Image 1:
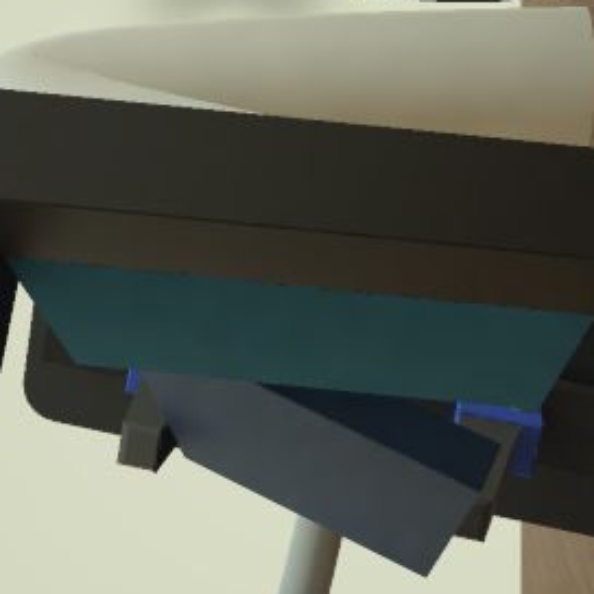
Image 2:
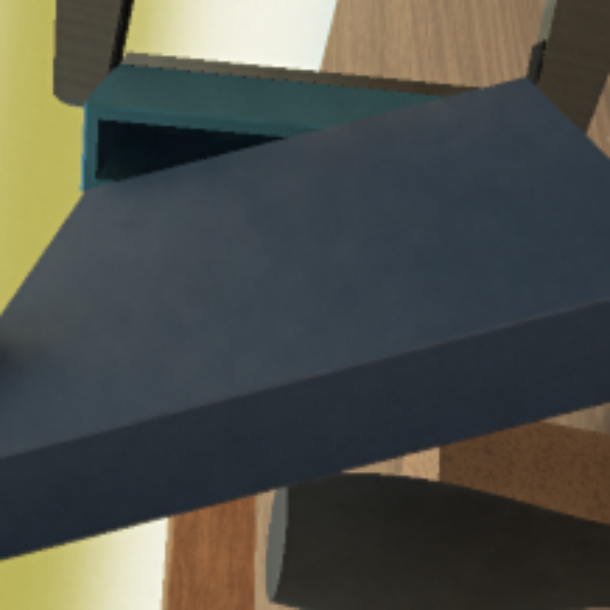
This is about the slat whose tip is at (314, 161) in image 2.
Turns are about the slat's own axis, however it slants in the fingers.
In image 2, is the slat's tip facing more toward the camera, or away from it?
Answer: Away
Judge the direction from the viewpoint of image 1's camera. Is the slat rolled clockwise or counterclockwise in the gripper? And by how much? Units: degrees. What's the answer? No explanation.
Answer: Clockwise, 14°
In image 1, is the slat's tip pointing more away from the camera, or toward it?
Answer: Toward
